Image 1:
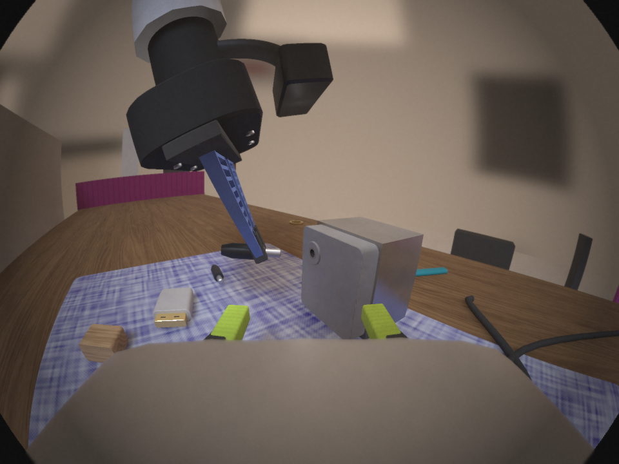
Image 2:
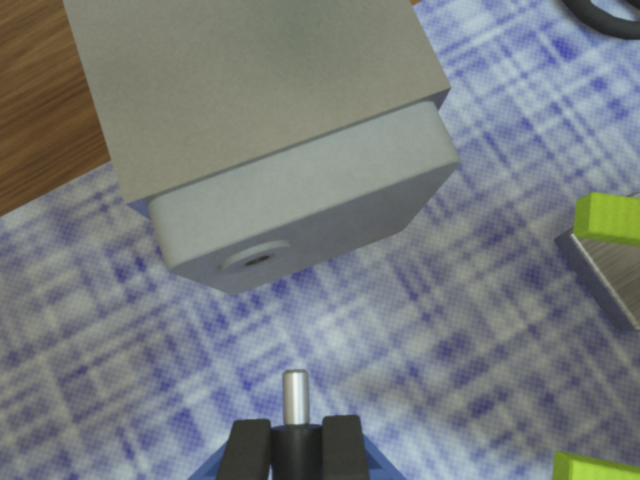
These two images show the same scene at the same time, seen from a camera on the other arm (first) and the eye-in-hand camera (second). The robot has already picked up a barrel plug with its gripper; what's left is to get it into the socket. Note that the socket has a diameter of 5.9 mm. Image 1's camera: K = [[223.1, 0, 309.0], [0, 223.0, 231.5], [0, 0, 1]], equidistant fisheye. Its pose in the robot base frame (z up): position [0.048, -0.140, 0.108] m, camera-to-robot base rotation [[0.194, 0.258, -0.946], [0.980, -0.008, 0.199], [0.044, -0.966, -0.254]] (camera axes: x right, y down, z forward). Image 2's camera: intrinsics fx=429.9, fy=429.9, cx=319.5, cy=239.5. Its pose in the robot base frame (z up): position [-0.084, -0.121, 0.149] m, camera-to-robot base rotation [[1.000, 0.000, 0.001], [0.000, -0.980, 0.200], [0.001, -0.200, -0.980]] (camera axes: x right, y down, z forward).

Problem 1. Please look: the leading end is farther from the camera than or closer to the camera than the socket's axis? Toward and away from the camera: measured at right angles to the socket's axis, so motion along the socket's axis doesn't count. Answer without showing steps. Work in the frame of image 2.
closer
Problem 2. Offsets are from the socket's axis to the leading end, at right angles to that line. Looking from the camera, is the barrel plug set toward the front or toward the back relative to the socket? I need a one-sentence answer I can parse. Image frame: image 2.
It is set toward the front.
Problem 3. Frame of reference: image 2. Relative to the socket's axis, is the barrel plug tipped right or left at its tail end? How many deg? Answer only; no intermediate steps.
left, 19°
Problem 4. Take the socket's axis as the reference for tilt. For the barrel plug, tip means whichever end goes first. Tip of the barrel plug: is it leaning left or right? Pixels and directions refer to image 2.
Right.
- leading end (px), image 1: (280, 253)
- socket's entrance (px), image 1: (312, 253)
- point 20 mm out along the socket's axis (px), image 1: (287, 257)
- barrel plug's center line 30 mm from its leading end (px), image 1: (234, 250)
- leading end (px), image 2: (295, 369)
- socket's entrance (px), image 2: (257, 260)
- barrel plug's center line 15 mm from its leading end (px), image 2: (297, 448)
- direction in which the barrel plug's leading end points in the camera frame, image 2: [-0.04, -0.96, 0.29]
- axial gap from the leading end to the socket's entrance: 24.9 mm
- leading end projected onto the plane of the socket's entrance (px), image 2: (255, 257)
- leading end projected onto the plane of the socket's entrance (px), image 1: (312, 248)
